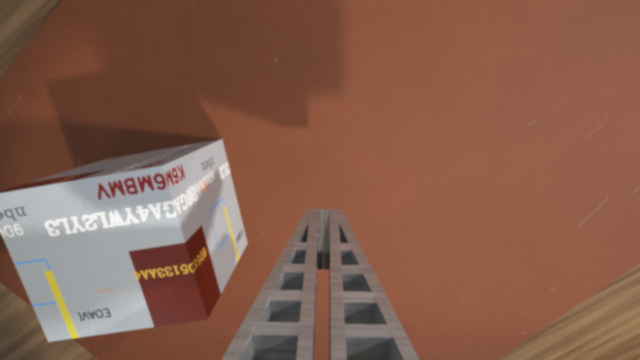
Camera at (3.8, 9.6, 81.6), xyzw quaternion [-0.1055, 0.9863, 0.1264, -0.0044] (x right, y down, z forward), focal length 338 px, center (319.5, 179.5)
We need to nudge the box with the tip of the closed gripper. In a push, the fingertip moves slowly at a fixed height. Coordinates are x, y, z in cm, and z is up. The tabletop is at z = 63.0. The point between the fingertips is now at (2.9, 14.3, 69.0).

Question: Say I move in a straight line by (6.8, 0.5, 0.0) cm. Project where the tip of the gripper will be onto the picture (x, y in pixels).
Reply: (150, 194)

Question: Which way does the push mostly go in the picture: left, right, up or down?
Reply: left

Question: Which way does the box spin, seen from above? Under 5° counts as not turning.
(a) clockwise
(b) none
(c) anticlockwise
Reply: c
